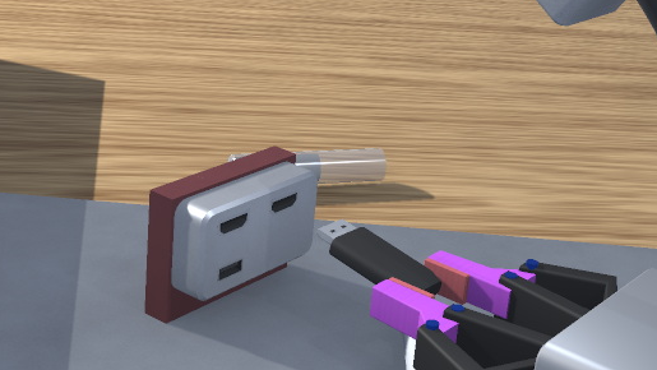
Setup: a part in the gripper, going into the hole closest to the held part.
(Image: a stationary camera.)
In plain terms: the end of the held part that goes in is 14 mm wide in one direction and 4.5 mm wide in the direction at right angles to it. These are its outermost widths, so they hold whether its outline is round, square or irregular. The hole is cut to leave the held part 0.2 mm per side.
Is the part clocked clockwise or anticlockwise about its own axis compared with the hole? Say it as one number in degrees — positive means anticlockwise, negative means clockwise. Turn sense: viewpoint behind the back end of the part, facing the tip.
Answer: 0

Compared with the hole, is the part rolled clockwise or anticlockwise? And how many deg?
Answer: 0 deg

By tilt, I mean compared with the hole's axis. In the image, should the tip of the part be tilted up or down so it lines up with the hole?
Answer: down

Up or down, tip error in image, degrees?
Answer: Up 9°

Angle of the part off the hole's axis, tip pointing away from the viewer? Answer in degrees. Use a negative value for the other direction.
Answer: -3

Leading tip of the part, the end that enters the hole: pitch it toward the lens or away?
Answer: Away

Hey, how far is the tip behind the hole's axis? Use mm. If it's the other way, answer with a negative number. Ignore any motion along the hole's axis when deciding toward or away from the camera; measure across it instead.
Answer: 5.7

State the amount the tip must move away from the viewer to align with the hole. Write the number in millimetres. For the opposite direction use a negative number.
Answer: -5.7
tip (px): [328, 228]
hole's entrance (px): [284, 203]
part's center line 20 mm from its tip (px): [368, 254]
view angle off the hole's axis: 55 deg
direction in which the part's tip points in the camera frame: [-0.76, -0.44, 0.47]
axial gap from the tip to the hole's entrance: 19.3 mm
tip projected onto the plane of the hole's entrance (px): [289, 212]
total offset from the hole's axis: 6.1 mm
